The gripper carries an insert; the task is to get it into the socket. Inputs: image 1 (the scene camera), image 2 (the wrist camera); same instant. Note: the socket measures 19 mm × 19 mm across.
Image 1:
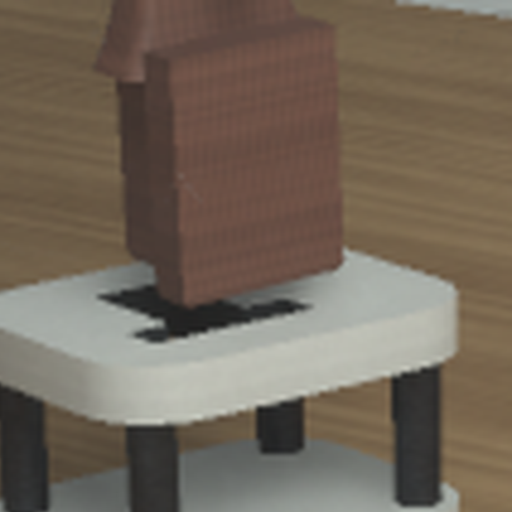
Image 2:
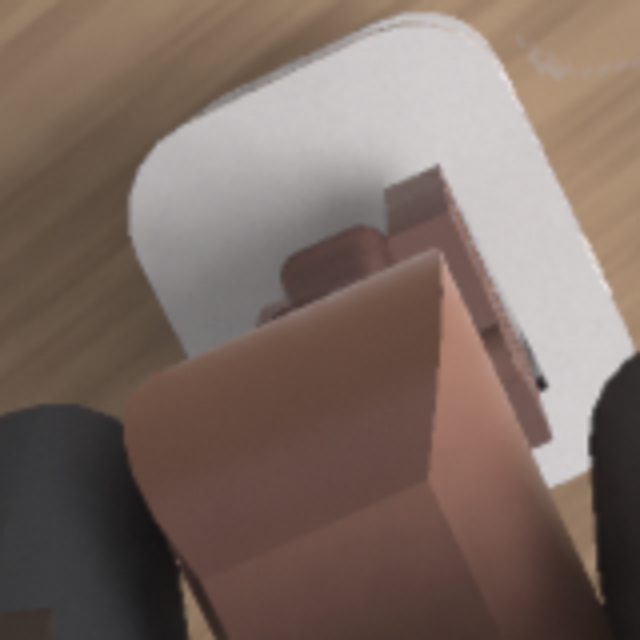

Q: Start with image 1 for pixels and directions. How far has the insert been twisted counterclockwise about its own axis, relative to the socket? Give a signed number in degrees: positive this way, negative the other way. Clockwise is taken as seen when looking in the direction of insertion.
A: -2
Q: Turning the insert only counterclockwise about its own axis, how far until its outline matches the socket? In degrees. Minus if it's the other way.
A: +2
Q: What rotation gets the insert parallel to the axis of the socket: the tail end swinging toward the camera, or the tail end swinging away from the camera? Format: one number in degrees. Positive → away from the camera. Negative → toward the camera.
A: +2
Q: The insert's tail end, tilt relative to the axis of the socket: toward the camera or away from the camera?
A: Toward
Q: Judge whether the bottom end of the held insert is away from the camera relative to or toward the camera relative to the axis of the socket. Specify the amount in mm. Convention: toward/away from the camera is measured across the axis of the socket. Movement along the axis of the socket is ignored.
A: Away, 2 mm
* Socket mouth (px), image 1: [182, 307]
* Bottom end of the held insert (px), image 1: [213, 268]
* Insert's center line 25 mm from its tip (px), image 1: [200, 17]
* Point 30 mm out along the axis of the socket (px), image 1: [169, 2]
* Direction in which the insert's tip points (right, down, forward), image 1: [0.06, 0.88, 0.47]
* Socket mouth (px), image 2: [405, 339]
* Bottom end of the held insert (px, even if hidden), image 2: [383, 306]
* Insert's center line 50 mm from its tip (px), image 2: [385, 491]
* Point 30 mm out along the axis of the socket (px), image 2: [395, 431]
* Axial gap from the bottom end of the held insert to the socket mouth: 3 mm
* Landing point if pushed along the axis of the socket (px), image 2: [384, 299]
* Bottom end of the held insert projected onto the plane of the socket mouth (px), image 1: [214, 299]
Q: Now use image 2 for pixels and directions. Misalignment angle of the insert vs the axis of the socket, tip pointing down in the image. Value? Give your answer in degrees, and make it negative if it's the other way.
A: -1
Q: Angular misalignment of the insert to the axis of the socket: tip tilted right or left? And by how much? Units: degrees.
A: Left, 2°
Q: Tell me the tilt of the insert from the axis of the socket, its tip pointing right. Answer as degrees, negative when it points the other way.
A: -2
